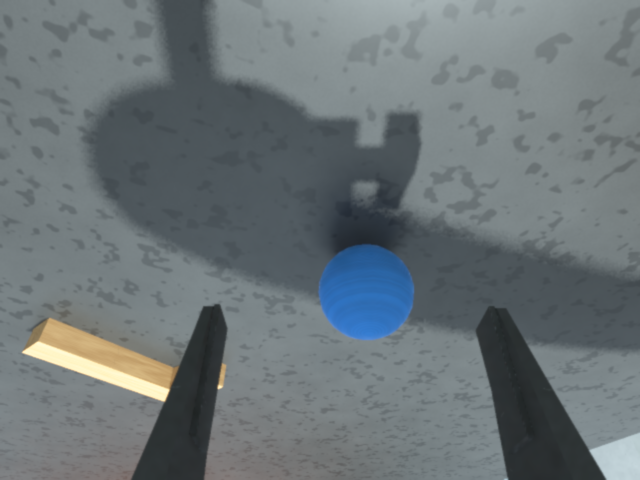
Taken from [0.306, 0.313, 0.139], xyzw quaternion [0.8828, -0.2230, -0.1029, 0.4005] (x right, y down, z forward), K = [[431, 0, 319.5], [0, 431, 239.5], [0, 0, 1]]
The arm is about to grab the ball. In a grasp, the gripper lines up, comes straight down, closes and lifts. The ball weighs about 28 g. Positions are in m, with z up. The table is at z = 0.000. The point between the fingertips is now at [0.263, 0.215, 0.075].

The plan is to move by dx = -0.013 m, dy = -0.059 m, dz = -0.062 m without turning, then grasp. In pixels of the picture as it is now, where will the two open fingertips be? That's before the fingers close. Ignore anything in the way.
[298, 268] and [450, 269]

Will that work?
Yes.

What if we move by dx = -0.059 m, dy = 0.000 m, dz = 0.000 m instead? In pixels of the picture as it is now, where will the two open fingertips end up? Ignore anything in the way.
[83, 359] and [302, 361]

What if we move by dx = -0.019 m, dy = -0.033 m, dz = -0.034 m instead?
[249, 292] and [430, 293]

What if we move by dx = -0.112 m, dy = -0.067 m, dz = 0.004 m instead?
[121, 446] and [275, 447]

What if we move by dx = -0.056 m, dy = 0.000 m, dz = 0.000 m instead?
[89, 357] and [310, 359]

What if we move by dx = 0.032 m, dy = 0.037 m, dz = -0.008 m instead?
[242, 166] and [585, 169]
